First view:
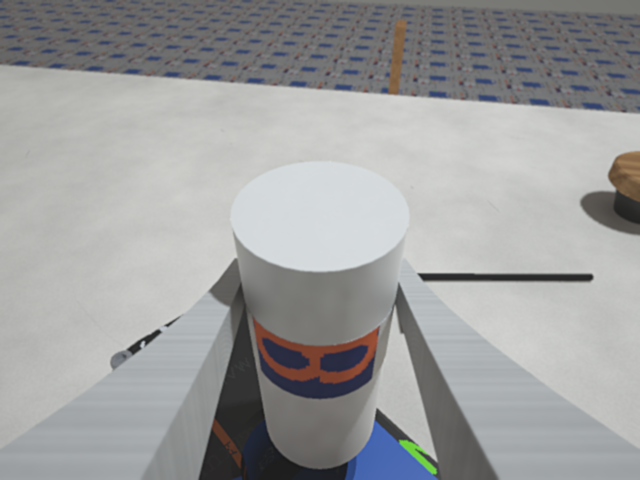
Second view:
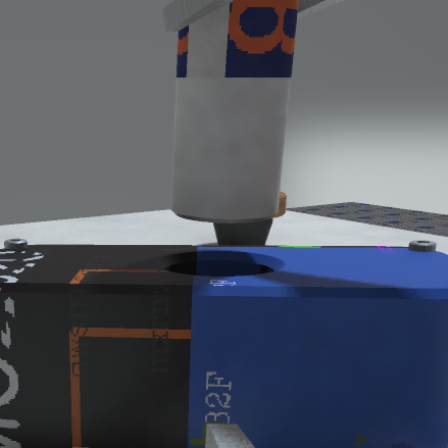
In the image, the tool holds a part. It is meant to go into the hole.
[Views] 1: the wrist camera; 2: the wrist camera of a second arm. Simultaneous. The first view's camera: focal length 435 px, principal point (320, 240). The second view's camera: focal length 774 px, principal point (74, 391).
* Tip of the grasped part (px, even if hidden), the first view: (320, 414)
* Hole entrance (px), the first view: (294, 454)
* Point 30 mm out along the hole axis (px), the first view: (287, 375)
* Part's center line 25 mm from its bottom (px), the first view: (320, 345)
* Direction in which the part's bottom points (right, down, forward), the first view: [0.00, 0.75, 0.66]
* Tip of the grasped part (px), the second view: (223, 214)
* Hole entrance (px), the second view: (218, 262)
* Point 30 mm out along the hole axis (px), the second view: (225, 112)
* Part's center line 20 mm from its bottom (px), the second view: (230, 116)
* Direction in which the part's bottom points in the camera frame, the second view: [0.00, 0.92, 0.38]
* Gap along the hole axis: 9 mm
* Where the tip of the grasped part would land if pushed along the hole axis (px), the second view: (221, 256)
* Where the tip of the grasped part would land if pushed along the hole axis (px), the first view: (319, 434)
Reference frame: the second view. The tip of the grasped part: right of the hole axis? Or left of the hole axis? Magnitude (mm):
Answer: 0 mm
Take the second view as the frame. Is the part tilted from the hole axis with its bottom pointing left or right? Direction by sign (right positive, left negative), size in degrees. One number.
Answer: -2
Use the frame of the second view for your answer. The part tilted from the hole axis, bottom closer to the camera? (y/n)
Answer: No
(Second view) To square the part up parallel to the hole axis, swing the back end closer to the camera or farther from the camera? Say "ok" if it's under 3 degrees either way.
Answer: ok
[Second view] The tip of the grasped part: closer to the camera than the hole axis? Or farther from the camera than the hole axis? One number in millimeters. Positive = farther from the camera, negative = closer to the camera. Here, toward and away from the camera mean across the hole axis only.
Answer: 7
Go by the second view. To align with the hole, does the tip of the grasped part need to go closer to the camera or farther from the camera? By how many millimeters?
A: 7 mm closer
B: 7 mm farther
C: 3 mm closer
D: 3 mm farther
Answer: A
